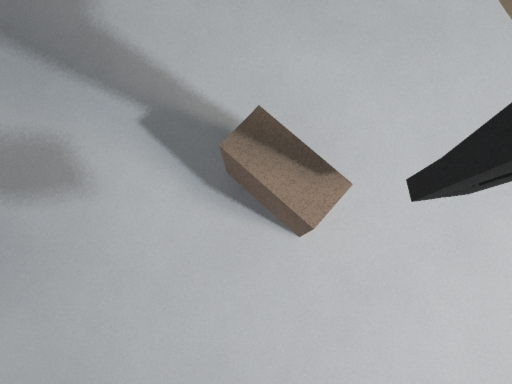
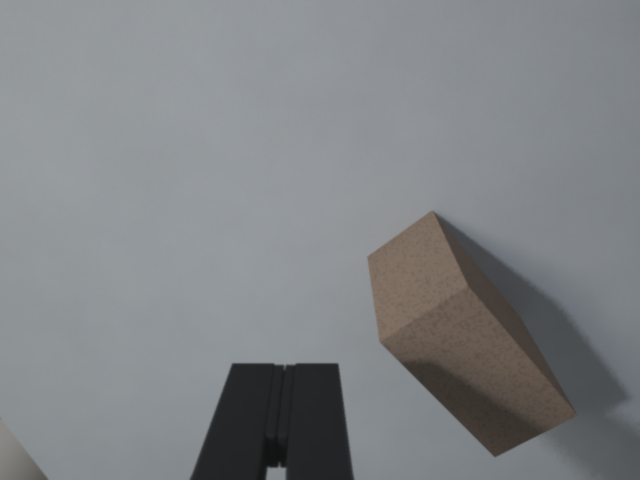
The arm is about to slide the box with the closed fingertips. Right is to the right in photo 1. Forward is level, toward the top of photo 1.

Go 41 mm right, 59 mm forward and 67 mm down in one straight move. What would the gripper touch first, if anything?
Nothing
